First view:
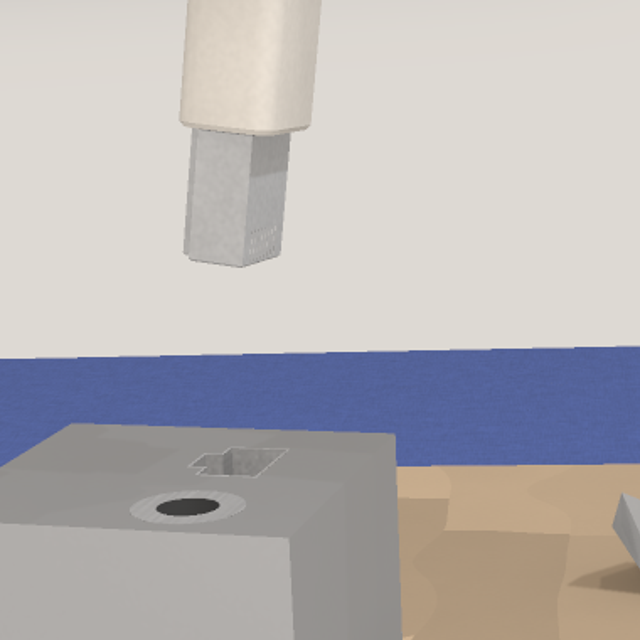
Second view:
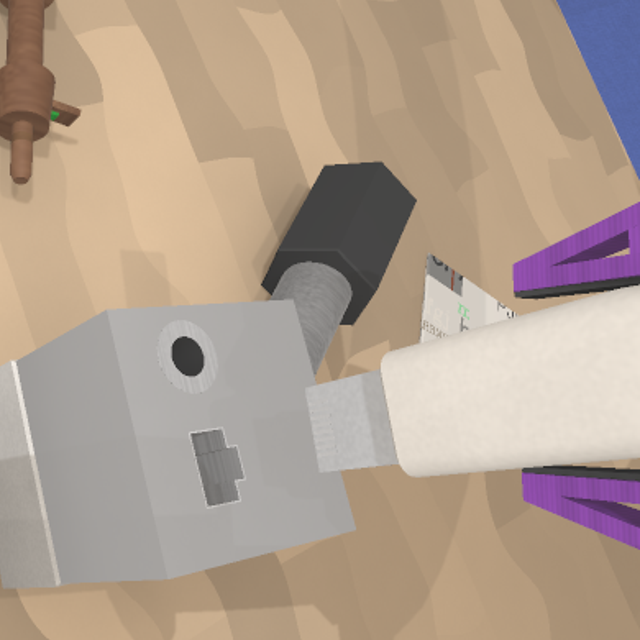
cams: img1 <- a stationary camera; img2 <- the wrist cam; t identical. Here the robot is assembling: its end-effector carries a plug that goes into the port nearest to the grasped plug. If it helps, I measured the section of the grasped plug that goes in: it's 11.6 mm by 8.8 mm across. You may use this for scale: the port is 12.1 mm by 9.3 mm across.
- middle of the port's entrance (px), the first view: [243, 462]
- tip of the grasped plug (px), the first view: [235, 258]
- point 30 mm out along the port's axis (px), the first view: [229, 211]
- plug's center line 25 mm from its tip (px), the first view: [252, 37]
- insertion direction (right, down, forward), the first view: [0.06, 0.97, 0.25]
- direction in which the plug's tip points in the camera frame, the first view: [-0.07, 0.96, 0.25]
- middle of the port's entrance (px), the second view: [214, 467]
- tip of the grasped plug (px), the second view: [329, 428]
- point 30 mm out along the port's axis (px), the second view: [370, 433]
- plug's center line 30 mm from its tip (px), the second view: [545, 390]
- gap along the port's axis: 25 mm
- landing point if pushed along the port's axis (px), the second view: [207, 457]
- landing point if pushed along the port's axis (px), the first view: [246, 466]

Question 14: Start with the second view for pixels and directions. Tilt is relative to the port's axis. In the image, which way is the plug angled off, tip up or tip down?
Tip up

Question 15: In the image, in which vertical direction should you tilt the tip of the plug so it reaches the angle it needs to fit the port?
Down

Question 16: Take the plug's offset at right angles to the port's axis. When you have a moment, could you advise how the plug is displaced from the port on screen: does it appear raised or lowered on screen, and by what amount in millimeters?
Raised, 2 mm

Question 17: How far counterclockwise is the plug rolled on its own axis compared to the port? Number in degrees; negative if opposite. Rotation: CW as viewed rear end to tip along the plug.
-4.0

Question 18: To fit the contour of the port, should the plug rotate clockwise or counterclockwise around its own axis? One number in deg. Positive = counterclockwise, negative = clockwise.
4.0

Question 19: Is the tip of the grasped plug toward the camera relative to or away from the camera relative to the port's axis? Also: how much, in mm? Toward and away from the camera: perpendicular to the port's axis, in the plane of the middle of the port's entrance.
toward, 1 mm

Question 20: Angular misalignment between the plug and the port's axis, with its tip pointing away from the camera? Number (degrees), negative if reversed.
7.1

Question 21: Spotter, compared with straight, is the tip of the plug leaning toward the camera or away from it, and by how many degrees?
Away from the camera, 7.1°
